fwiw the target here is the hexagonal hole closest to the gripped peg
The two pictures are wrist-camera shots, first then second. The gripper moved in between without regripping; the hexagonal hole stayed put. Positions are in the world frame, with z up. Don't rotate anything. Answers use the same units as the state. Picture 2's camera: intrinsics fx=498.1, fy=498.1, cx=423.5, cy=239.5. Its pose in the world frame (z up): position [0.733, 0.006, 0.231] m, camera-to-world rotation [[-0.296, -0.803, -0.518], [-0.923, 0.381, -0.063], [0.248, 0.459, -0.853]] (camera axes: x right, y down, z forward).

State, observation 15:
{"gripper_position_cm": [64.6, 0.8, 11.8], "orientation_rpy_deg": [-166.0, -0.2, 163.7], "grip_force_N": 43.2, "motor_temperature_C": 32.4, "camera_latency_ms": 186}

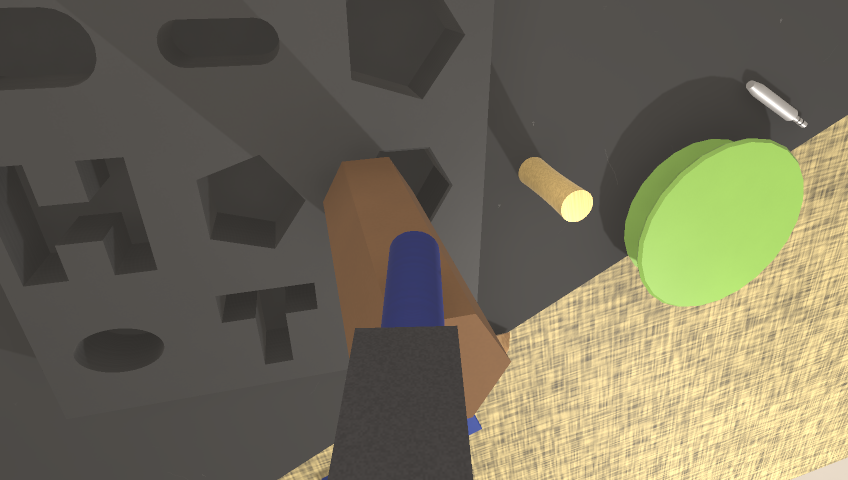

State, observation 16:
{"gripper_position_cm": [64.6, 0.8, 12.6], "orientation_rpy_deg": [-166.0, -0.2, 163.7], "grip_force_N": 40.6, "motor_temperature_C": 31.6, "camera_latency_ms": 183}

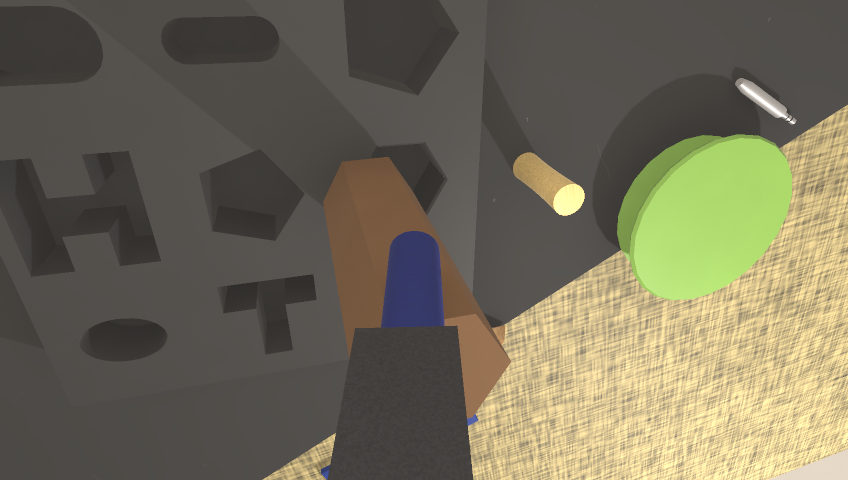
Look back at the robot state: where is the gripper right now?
[64.6, 0.8, 12.6]
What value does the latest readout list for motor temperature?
31.6 C
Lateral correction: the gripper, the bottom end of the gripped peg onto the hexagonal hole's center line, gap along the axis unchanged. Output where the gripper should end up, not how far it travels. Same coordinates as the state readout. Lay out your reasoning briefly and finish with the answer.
Now at [64.6, 0.8, 12.6]
Move by [-0.4, -1.6, 0.0]
x: 64.6 - 0.4 = 64.2
y: 0.8 - 1.6 = -0.8
z: 12.6 + 0.0 = 12.6
Answer: [64.2, -0.8, 12.6]
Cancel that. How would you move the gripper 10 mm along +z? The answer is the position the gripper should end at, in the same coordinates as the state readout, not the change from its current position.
[64.6, 0.8, 13.6]
